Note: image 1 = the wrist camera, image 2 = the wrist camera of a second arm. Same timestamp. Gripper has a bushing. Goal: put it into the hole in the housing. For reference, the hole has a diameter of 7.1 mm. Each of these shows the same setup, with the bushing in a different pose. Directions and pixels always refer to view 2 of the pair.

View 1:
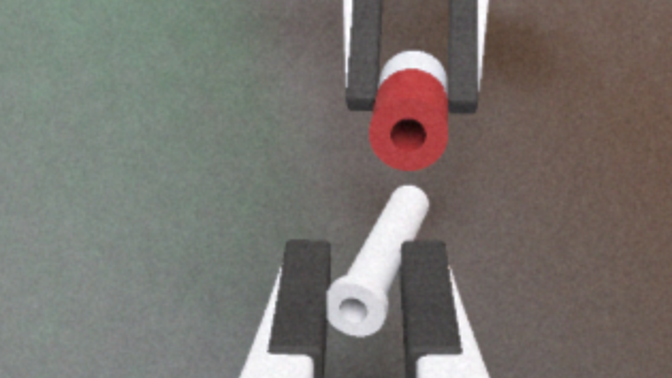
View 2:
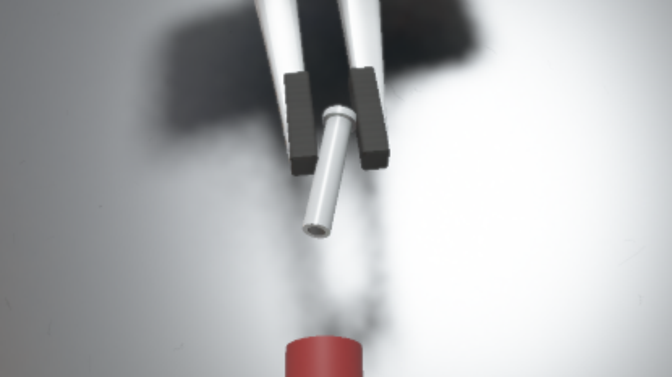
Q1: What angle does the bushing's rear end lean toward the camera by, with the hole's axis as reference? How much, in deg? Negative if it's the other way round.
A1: -1
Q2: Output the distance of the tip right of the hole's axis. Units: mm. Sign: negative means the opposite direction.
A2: -1.4
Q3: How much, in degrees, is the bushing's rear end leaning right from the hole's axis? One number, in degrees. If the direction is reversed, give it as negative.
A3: 11
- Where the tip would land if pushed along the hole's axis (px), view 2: (317, 350)

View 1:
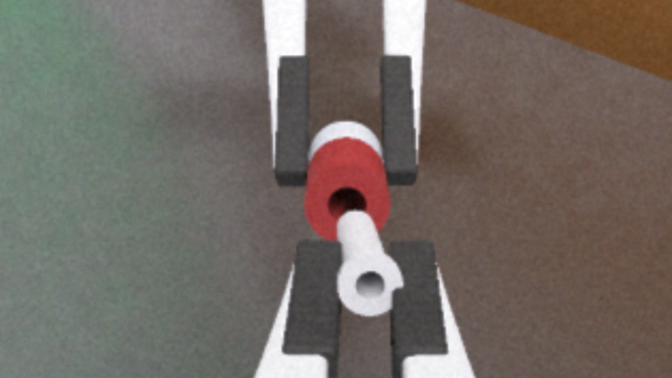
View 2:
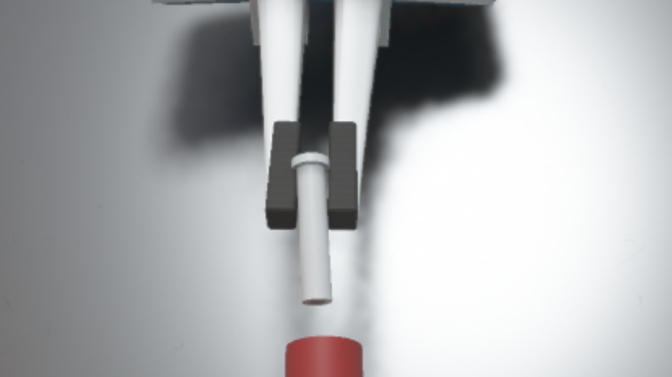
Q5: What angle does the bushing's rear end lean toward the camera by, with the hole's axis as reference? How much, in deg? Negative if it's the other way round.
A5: 8
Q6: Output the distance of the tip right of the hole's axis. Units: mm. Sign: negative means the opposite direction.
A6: -1.3
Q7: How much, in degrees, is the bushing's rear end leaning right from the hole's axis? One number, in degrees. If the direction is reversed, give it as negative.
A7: -2
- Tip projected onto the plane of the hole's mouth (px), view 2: (317, 349)
